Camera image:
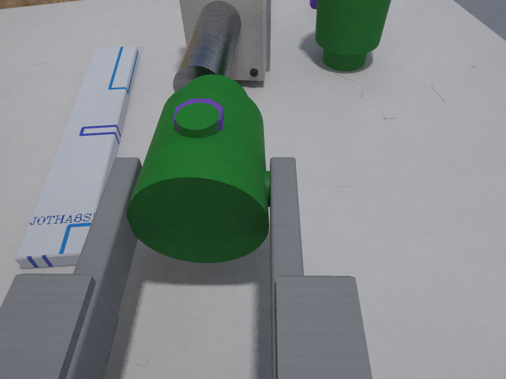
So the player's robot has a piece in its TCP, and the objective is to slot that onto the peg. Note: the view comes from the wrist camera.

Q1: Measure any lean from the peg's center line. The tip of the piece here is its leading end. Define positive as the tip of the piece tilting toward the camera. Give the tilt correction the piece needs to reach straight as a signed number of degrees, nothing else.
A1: 1.8
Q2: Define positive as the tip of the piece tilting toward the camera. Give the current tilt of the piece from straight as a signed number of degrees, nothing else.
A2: -1.8
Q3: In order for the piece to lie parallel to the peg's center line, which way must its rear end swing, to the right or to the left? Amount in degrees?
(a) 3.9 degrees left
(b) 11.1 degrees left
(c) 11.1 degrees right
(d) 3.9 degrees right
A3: a
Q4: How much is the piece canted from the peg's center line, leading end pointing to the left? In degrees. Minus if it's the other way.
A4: 3.9
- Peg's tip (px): (198, 89)
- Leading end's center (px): (215, 103)
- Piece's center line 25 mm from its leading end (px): (209, 147)
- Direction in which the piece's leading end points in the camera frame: [0.02, -0.74, 0.67]
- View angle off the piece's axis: 36.4 degrees
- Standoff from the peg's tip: 8.4 mm
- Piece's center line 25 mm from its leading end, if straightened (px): (204, 147)
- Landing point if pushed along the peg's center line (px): (219, 90)
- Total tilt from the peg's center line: 4.3 degrees
